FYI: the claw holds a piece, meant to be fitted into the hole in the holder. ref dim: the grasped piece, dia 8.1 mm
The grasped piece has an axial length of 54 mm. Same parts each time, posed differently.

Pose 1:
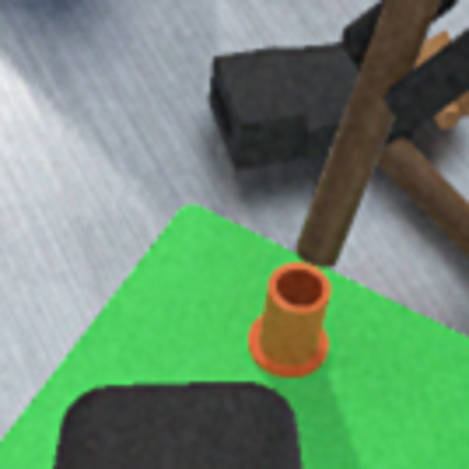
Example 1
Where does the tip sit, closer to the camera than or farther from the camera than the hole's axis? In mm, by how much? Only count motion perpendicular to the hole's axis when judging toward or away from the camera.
Farther, 0.5 mm
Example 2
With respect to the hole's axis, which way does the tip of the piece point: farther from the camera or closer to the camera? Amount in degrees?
Closer, 18 degrees
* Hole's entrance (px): (299, 287)
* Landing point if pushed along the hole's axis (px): (309, 287)

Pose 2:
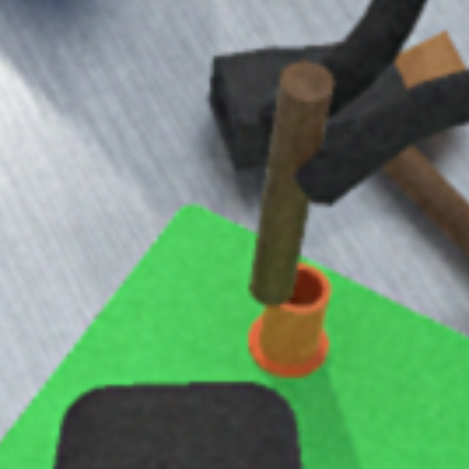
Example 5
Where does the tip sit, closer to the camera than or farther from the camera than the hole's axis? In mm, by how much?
Closer, 4.3 mm
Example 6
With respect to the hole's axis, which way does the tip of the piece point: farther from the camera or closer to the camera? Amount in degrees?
Farther, 1 degree
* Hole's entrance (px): (299, 287)
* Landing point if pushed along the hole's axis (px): (268, 301)

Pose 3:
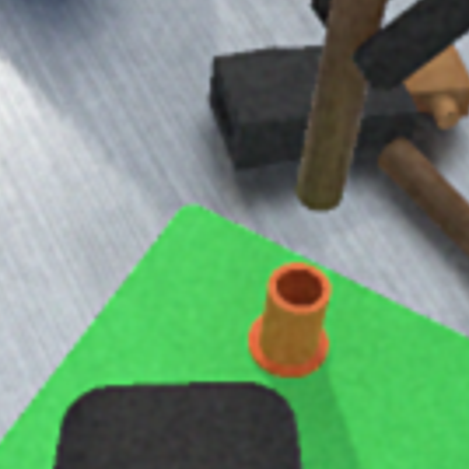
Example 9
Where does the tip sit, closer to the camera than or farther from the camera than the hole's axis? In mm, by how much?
0.0 mm
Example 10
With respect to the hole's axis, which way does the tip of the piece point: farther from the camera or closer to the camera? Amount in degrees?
0 degrees
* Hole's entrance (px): (299, 287)
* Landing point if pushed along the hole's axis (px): (299, 287)

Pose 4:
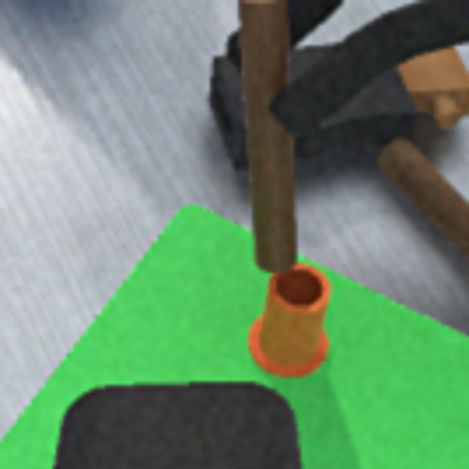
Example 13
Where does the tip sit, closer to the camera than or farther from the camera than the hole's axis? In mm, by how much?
Farther, 3.5 mm
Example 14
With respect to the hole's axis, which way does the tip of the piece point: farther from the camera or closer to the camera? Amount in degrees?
Closer, 15 degrees
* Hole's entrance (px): (299, 287)
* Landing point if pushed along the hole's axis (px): (275, 267)

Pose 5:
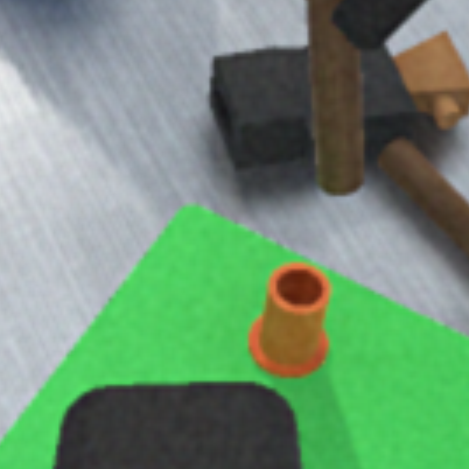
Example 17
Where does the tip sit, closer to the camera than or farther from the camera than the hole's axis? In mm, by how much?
Farther, 2.6 mm
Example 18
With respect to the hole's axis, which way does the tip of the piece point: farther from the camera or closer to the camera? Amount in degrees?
Closer, 4 degrees
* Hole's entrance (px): (299, 287)
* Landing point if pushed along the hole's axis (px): (318, 280)
